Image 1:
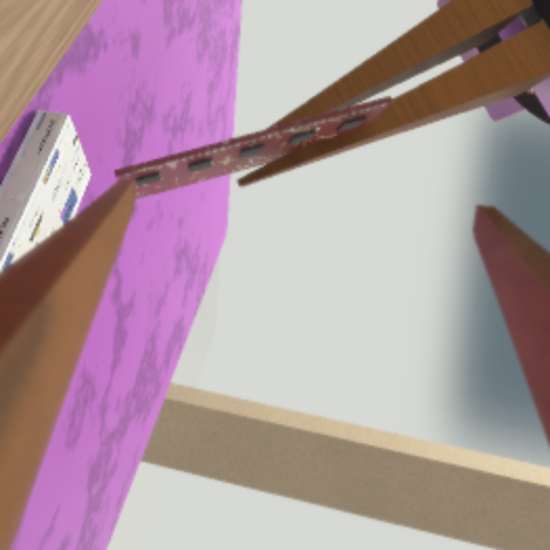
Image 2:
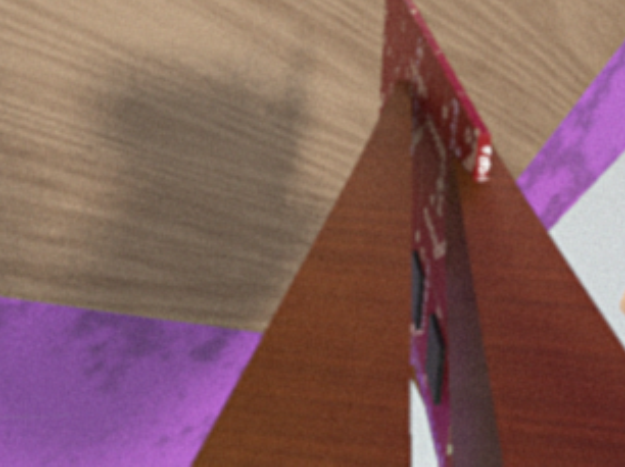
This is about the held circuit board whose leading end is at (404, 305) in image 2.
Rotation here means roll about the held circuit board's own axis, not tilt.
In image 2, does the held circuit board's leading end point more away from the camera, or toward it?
Away

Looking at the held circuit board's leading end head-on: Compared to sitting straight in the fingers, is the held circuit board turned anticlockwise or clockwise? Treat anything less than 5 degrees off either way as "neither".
Clockwise
